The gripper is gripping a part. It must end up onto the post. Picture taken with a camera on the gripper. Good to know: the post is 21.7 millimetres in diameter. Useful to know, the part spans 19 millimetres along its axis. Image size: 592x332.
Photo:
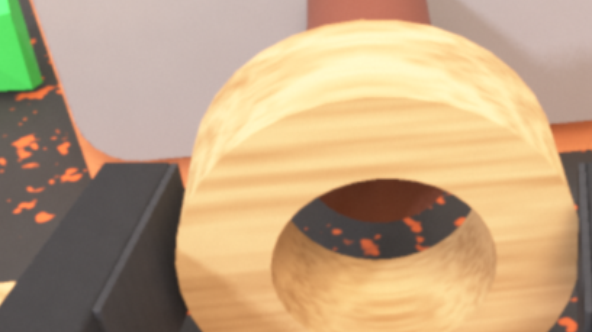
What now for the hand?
It's lined up and straight, so guide it straight on.
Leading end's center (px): (380,182)
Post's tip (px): (380,163)
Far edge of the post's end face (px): (385,222)
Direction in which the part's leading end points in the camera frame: [-0.16, -0.63, 0.76]
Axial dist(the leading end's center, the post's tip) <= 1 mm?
No
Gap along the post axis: 3.2 mm
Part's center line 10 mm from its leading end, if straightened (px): (383,225)
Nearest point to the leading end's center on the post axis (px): (381,175)
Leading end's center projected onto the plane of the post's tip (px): (379,170)
